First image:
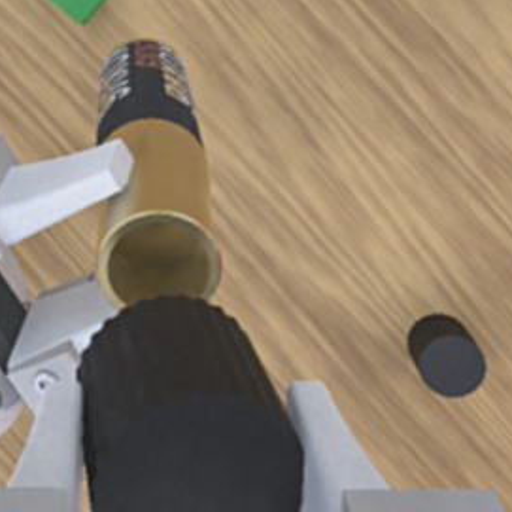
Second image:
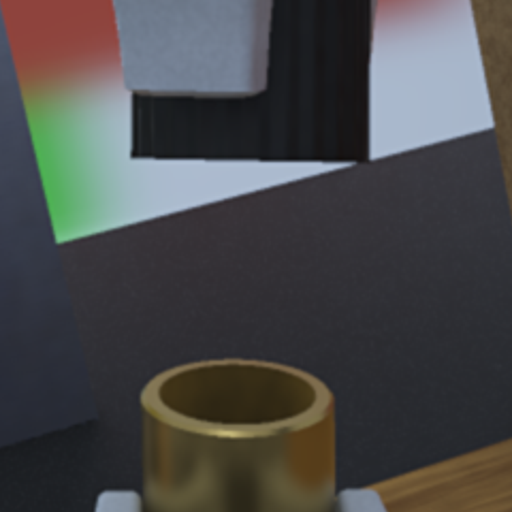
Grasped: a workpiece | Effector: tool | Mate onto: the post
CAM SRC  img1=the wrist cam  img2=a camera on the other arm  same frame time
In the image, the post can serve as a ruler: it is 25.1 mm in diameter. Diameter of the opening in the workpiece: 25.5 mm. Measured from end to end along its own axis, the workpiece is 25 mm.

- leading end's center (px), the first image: [166, 378]
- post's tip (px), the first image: [158, 269]
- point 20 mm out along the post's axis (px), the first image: [163, 328]
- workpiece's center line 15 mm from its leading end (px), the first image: [185, 440]
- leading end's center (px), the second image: [248, 160]
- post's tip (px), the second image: [236, 392]
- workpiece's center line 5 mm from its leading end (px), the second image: [249, 121]
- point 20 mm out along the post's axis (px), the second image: [235, 241]
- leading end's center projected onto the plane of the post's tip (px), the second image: [250, 395]
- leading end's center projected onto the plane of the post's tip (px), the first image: [158, 278]
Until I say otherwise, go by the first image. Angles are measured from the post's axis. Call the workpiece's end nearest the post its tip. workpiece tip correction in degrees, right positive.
8.0
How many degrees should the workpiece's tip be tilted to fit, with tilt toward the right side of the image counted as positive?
8.0°
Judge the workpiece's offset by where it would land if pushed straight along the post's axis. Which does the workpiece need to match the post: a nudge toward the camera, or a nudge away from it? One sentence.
It needs a nudge toward the camera.
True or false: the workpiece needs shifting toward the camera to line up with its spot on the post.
True
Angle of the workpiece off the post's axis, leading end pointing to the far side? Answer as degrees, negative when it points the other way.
1.7
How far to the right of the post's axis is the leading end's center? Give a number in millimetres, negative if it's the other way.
0
